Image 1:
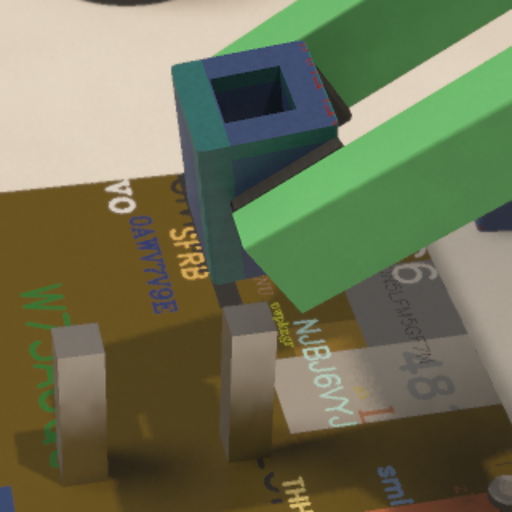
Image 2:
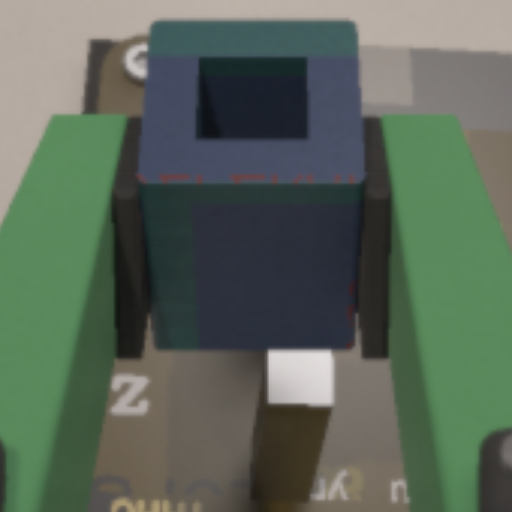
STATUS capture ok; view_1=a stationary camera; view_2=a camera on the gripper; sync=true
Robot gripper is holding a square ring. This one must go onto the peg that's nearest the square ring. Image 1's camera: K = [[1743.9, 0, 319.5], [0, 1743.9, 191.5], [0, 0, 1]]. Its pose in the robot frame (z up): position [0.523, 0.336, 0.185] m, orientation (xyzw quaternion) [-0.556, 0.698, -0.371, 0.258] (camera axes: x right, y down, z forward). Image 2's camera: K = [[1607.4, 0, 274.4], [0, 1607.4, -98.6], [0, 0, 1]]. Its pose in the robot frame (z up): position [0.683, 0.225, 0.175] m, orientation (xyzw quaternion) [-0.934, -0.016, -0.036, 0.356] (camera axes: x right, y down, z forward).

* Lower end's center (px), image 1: [264, 228]
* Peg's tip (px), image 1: [249, 318]
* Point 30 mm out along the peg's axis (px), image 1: [256, 134]
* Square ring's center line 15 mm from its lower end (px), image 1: [256, 137]
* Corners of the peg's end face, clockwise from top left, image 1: [222, 307], [267, 301], [277, 330], [232, 336]
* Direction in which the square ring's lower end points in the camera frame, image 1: [0.04, 0.74, 0.67]
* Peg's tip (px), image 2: [300, 372]
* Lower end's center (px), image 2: [254, 268]
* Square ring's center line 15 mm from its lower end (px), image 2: [253, 154]
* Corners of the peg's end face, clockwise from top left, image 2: [267, 341], [331, 344], [333, 405], [267, 402]
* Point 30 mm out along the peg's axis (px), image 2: [333, 207]
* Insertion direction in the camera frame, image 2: [-0.08, 0.66, 0.74]
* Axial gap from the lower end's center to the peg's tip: 19.6 mm
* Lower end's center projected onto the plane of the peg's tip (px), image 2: [240, 371]
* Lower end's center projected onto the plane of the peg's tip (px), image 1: [259, 346]

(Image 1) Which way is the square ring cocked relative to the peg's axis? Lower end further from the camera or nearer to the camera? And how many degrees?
6° further

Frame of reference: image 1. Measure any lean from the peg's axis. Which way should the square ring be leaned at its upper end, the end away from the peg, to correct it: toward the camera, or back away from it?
Back away from it

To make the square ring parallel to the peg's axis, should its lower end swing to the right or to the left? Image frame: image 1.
Left

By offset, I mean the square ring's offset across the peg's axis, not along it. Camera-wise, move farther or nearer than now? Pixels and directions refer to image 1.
Farther

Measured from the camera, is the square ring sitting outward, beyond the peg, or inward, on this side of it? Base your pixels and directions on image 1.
Inward

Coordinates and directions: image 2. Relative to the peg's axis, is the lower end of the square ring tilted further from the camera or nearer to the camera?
Nearer

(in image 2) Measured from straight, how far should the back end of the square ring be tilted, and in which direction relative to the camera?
6°, toward the camera
